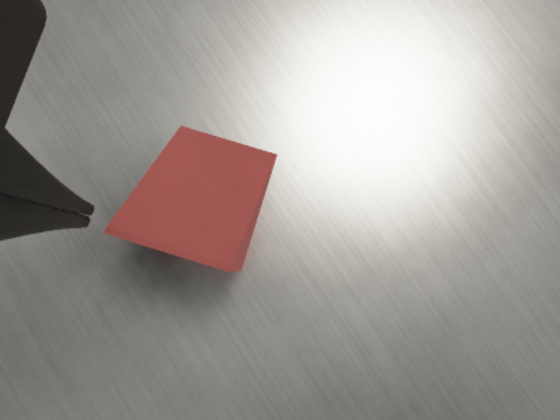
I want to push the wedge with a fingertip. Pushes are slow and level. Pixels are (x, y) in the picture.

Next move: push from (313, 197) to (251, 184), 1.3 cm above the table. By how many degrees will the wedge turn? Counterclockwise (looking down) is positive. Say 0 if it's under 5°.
16
